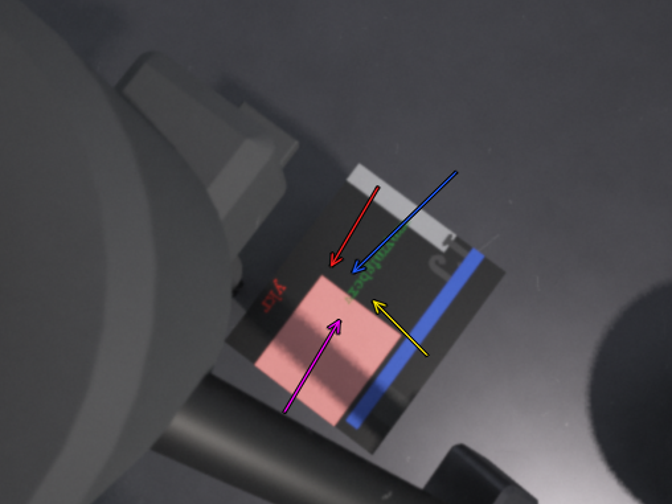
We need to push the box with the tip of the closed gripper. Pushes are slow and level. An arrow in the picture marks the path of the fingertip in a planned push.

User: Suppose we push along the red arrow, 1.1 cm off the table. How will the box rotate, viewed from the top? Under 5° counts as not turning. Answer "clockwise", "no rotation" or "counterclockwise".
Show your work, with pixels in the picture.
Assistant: The push goes from (377, 187) to (331, 265).
In the picture, it goes mostly down.
The center of mass is at (355, 303). Projected to the push's height, it's at (350, 301).
The push's line passes left of the center of mass.
Pushing down, left of the center of mass, turns it counterclockwise.
Answer: counterclockwise
